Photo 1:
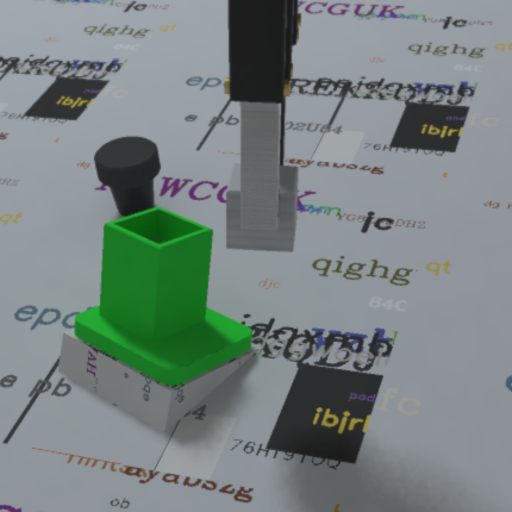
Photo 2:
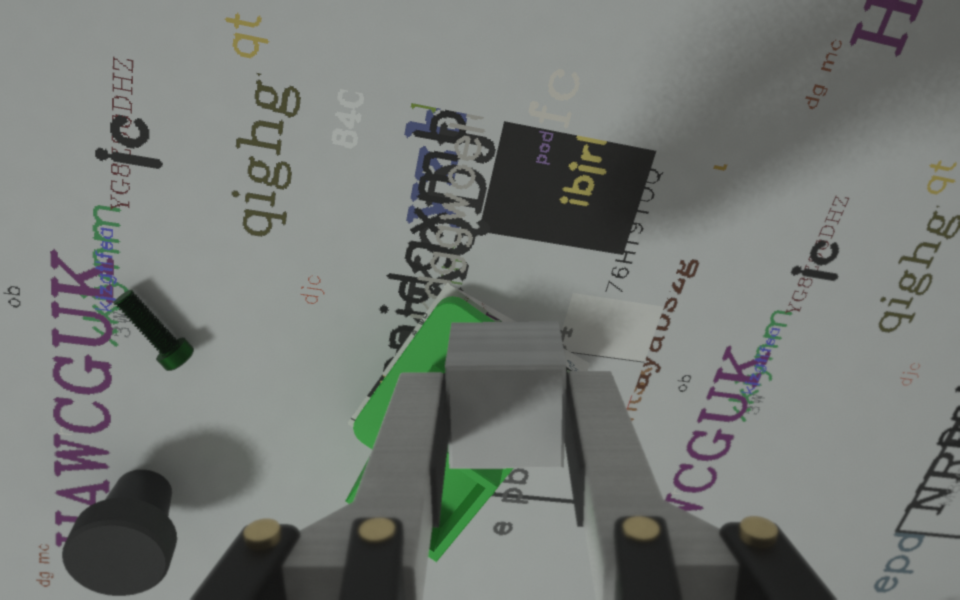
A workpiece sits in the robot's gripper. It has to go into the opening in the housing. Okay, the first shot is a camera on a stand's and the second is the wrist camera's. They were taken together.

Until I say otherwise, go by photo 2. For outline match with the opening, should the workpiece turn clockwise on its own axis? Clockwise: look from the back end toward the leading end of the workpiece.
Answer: Yes
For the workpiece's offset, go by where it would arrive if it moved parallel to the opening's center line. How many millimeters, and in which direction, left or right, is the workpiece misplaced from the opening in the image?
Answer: 9.2 mm, right
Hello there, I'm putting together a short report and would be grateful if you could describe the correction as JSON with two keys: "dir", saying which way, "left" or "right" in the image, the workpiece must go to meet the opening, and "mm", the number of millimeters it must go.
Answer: {"dir": "left", "mm": 9.2}
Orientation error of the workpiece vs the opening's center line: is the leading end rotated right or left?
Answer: Left
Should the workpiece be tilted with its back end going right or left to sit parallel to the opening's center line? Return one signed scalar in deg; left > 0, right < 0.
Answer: 7
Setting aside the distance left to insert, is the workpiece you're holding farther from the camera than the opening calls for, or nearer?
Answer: Nearer
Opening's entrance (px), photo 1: (159, 226)
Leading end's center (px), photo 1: (262, 235)
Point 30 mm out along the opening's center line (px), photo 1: (164, 146)
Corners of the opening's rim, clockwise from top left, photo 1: (113, 223), (158, 209), (204, 228), (159, 244)
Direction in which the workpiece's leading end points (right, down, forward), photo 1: [-0.02, 0.89, 0.45]
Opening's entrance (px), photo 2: (420, 494)
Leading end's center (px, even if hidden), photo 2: (505, 368)
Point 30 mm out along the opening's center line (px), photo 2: (391, 572)
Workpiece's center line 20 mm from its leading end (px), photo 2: (506, 416)
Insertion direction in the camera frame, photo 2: [0.12, -0.29, 0.95]
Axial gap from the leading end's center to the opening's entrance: 10.2 mm
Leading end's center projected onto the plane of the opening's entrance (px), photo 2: (509, 351)
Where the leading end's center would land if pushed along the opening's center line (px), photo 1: (259, 263)
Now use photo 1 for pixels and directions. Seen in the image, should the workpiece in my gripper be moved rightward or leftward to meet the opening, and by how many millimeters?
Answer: Leftward, 35.7 mm
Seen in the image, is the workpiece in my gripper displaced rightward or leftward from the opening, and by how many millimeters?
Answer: Rightward, 35.7 mm
